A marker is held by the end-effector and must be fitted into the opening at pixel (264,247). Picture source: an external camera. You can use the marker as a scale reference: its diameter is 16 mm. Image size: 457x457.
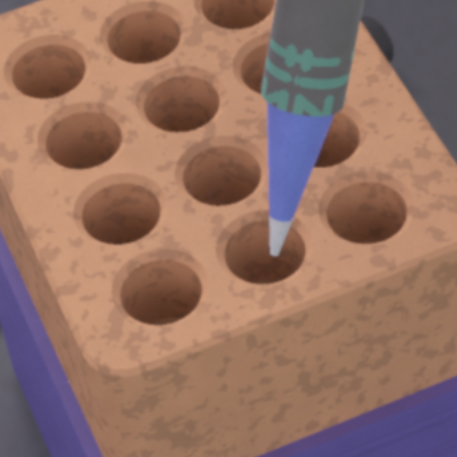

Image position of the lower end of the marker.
(274, 253)
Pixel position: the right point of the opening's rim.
(304, 242)
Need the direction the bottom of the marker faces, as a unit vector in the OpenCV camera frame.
[-0.14, 0.89, 0.43]
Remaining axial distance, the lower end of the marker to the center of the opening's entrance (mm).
9.7 mm
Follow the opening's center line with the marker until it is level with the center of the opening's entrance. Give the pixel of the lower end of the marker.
(277, 283)
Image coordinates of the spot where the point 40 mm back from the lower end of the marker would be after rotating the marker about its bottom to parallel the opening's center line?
(258, 117)
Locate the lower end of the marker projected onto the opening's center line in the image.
(260, 217)
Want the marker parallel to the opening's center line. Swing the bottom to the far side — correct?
Yes
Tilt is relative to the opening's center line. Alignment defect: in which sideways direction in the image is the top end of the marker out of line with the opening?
Right
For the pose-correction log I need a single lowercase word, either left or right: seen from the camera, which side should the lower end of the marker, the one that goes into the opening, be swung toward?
right
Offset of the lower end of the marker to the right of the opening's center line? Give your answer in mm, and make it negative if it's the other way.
1.8
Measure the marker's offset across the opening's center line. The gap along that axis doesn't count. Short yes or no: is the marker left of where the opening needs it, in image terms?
No
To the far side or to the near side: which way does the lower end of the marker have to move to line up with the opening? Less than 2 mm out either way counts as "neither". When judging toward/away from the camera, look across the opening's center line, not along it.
Far side
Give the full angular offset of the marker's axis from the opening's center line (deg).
26 degrees
